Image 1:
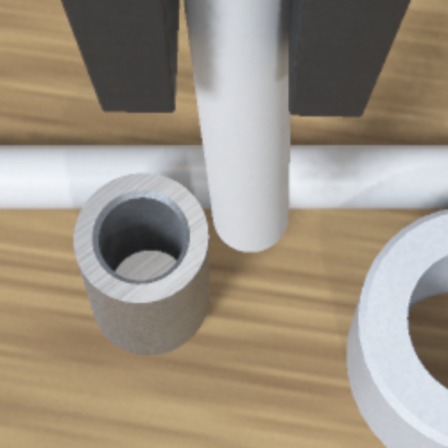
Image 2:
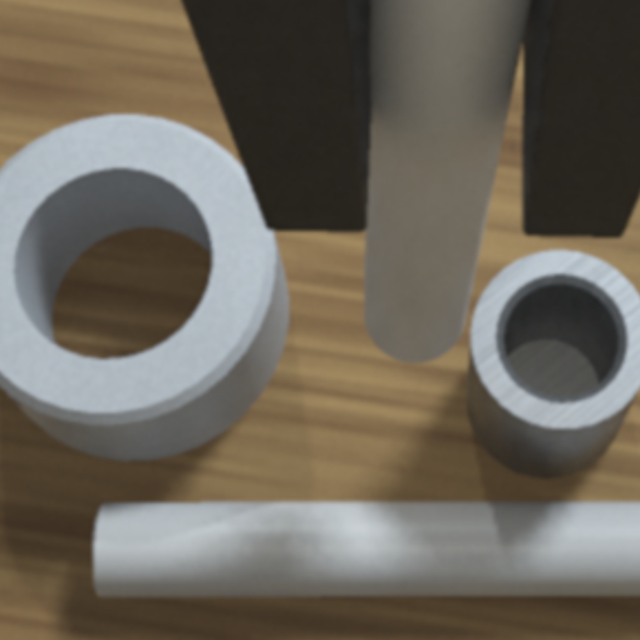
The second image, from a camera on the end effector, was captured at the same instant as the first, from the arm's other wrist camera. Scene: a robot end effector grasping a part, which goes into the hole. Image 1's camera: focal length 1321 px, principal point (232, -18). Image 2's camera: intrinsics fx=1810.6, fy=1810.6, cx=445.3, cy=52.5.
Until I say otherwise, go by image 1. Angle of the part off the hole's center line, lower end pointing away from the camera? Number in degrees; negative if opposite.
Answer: 1
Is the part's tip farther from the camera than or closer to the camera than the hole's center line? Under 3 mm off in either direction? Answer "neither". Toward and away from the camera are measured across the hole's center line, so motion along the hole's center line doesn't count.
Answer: neither
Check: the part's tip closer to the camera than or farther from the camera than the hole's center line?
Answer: closer
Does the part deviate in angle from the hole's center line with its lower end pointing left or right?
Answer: right
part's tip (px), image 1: (250, 215)
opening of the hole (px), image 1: (141, 236)
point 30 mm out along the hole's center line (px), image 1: (129, 163)
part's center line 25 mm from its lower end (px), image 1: (247, 153)
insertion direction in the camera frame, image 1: [-0.01, 0.49, 0.87]
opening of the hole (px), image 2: (561, 337)
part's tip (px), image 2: (414, 312)
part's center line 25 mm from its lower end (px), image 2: (422, 241)
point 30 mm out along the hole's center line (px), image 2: (582, 262)
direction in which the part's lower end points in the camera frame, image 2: [-0.05, 0.41, 0.91]
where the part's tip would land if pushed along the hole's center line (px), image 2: (415, 336)
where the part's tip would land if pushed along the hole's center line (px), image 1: (249, 237)
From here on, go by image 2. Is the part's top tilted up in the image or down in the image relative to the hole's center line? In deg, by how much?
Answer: 1 degree up
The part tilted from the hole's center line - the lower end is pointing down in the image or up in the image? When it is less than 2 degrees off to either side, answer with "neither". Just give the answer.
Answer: neither
